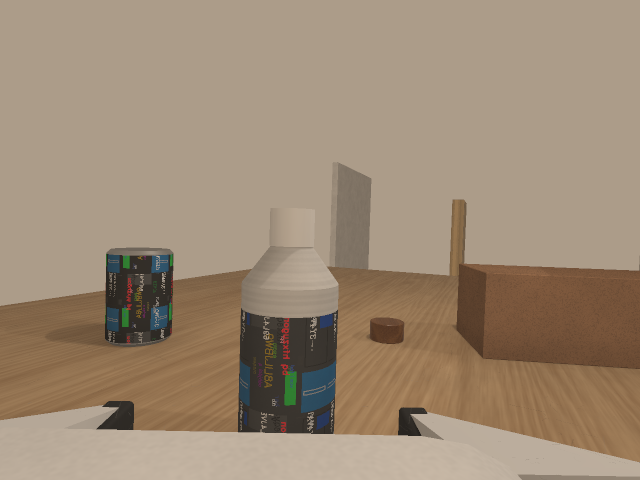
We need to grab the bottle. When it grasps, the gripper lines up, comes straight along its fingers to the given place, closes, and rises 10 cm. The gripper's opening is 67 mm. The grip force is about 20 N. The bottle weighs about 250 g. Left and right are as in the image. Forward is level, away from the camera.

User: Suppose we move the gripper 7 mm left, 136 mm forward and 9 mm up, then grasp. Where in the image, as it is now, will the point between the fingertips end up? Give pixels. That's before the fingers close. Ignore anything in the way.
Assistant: [287, 293]

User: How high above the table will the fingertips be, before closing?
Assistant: 101 mm

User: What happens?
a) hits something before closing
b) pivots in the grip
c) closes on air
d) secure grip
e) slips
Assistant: d

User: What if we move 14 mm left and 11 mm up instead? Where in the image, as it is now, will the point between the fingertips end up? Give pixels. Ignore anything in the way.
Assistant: [212, 378]

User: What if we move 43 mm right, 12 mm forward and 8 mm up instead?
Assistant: [422, 378]

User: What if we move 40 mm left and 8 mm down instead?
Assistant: [111, 446]

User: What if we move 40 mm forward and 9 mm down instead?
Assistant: [282, 388]
